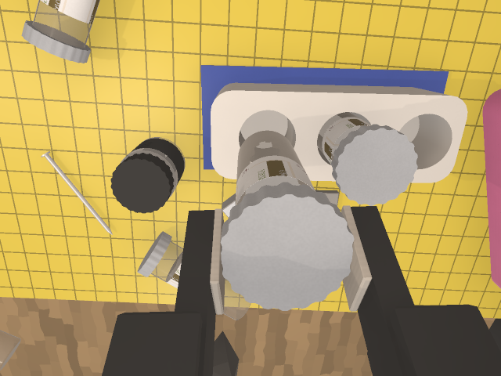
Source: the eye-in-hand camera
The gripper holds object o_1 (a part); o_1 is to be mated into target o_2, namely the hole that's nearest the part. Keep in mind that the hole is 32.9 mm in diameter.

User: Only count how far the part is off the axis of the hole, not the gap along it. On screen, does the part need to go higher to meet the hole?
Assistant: Yes
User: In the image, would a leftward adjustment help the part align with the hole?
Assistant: No
